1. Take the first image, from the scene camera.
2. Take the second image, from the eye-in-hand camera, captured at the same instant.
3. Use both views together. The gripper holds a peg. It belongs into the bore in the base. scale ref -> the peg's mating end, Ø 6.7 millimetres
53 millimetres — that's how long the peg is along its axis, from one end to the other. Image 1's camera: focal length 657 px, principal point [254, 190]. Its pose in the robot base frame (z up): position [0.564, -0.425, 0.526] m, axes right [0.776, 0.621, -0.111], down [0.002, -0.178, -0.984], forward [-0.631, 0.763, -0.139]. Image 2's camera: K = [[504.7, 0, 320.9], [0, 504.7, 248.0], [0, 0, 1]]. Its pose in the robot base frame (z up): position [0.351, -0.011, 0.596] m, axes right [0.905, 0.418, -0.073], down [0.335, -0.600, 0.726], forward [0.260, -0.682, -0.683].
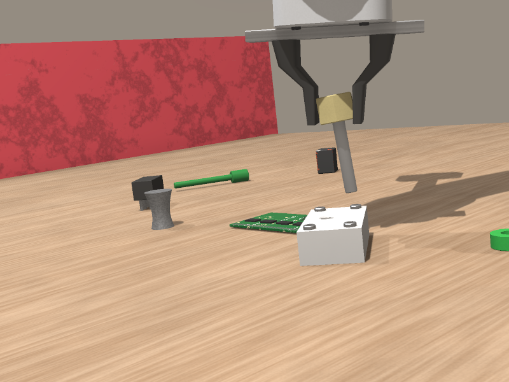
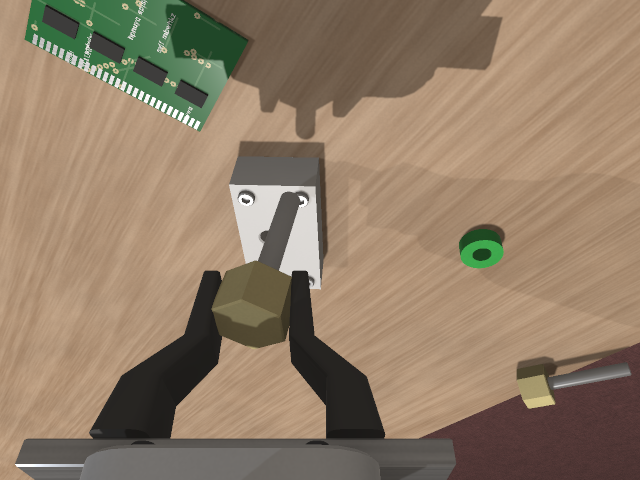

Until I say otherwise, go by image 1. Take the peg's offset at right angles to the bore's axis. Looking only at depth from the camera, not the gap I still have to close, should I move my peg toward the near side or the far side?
Toward the near side.

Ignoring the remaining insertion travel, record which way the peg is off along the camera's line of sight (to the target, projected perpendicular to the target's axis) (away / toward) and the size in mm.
Away, 26 mm

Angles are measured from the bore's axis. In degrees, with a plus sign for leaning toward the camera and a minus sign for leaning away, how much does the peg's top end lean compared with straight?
-3°

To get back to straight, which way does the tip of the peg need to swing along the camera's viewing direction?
Away from the camera

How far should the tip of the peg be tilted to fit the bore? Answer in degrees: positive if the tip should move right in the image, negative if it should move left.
-5°

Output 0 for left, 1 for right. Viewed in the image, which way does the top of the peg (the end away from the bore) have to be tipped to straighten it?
1
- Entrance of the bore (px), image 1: [327, 217]
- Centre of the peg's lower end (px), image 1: [351, 192]
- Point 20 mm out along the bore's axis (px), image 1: [323, 178]
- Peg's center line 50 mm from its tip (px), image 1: [334, 100]
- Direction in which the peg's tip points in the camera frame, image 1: [0.19, 0.98, 0.08]
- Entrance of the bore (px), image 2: [269, 238]
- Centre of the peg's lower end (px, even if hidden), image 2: [290, 198]
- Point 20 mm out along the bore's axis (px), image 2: [261, 278]
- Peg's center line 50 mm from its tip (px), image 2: [251, 317]
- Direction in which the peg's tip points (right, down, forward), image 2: [0.17, -0.70, 0.70]
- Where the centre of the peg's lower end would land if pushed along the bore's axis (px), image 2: [293, 183]
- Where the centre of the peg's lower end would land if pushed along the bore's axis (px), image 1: [352, 206]

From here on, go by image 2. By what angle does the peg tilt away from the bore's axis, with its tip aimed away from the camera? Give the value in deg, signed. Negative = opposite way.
1

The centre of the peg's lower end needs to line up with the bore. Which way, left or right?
Left

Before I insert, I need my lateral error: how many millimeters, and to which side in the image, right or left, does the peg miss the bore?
5 mm, right
